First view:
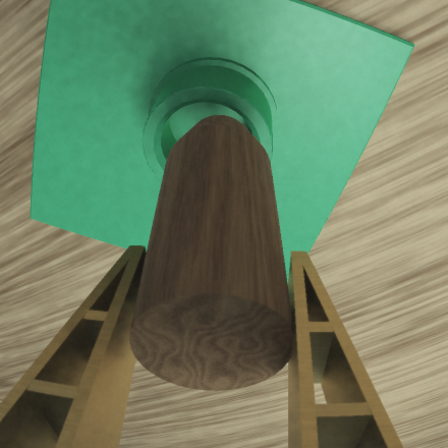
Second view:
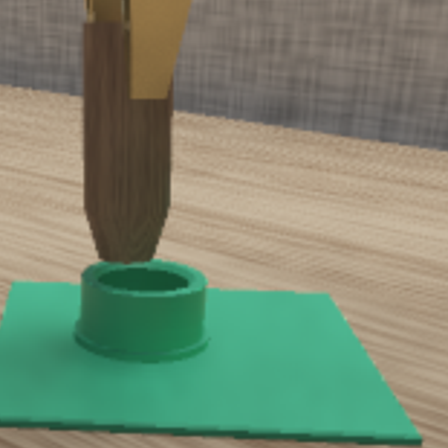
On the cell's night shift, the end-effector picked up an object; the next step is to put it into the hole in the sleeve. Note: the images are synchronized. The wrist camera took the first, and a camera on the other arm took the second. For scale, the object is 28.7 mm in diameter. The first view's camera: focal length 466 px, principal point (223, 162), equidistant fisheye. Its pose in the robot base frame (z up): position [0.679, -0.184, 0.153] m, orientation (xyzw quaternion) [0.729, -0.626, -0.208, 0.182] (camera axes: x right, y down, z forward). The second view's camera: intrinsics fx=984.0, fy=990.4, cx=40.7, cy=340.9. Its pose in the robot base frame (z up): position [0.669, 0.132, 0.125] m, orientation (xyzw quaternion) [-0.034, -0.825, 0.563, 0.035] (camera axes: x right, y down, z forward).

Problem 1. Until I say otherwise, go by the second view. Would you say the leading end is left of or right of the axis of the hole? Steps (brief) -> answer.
Leading end at (126, 257), hole at (144, 275)
Gap along the axis ≈ 5.2 mm
Pushed straight in, it lands at (125, 272)
Its miss has a component of 19.1 px left
Scale that way ≈ 2.98 px/mm
Offset = 19.1 / 2.98 = 6.4 mm
Final answer: left
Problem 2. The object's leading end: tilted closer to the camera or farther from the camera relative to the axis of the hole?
closer
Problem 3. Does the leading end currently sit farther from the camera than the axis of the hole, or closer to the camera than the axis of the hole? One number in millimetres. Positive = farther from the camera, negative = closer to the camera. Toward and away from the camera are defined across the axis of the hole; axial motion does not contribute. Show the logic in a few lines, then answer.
The second view: leading end at (126, 257), hole at (144, 275)
The first view: leading end at (219, 142), hole at (206, 148)
Let g be the gap along the axis, d the offset away from the second view's camera, and s the offset to the right in the second view
s ≈ -6.4 mm
In the second view it looks 5.7 mm out along the axis: 0.95 g + 0.3 d = 5.7
In the first view it looks 3.4 mm across the axis (right is positive): 0.99 d - 0.13 s = 3.4
Solving: g = 5.2 mm, d = 2.6 mm
Final answer: 2.6
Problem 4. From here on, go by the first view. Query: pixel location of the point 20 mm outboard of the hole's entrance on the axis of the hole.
(199, 183)
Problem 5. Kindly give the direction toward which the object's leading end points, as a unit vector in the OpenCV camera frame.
[0.01, -0.51, 0.86]
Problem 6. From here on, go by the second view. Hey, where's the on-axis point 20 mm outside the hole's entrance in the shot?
(147, 217)
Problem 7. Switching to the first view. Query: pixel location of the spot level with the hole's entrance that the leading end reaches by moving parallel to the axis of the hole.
(220, 134)
